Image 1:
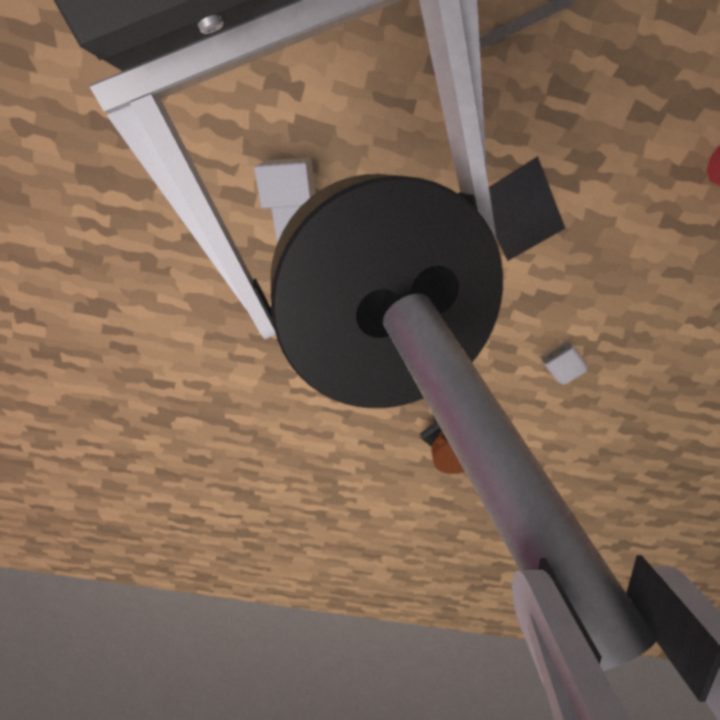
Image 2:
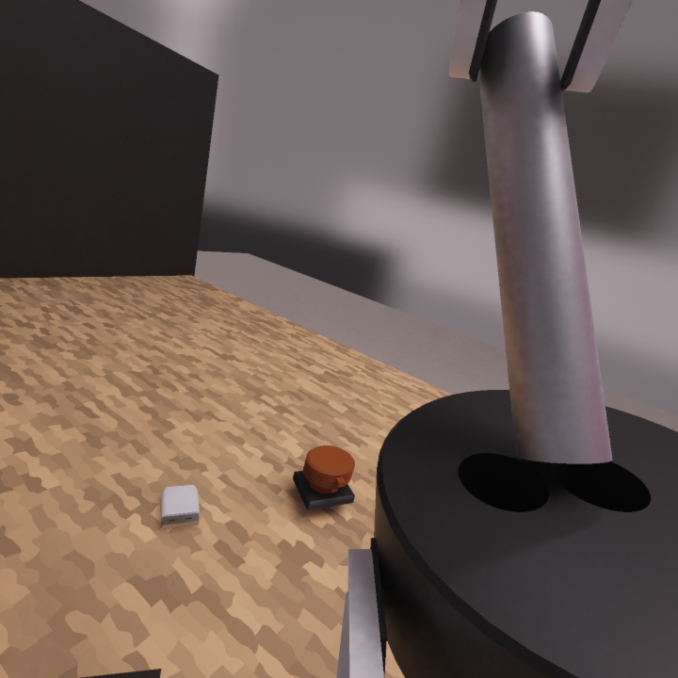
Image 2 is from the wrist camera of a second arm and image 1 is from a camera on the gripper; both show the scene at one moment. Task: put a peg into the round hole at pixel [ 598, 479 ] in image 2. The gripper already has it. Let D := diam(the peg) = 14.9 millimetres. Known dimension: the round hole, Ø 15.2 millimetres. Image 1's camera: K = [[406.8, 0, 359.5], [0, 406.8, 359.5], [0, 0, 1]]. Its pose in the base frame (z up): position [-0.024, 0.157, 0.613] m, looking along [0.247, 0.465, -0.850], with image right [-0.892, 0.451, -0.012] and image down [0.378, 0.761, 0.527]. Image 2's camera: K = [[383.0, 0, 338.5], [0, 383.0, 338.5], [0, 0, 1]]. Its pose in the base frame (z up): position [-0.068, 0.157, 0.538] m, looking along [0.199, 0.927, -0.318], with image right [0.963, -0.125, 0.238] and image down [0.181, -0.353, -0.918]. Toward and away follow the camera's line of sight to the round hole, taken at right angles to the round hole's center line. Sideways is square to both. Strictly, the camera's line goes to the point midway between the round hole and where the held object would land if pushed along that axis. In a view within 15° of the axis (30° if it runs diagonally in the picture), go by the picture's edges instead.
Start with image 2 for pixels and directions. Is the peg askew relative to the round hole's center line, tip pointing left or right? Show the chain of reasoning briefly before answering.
Tip at (561, 457)
50 mm back along its center line: (531, 198)
If it were straight, that would be at (638, 145)
The difference has a component of 111.5 px left
At about 6.86 px/mm, that's 111.5 / 6.86 = 16.3 mm
Its rear end leans asin(16.3 / 50) = 19° that way, so its tip points right
Final answer: right
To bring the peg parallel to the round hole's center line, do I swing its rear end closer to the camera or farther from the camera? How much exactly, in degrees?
24° closer
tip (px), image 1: (407, 313)
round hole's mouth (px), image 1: (381, 314)
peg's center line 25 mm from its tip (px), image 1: (449, 382)
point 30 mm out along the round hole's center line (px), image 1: (414, 357)
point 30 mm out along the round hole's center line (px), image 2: (644, 319)
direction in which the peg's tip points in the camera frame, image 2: [0.03, 0.99, -0.16]
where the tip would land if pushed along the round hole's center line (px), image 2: (557, 474)
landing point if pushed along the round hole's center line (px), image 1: (403, 309)
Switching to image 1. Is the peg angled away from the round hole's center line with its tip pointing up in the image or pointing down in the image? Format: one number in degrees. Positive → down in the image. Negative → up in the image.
-27
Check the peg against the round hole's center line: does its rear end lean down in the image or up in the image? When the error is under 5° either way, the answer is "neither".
down
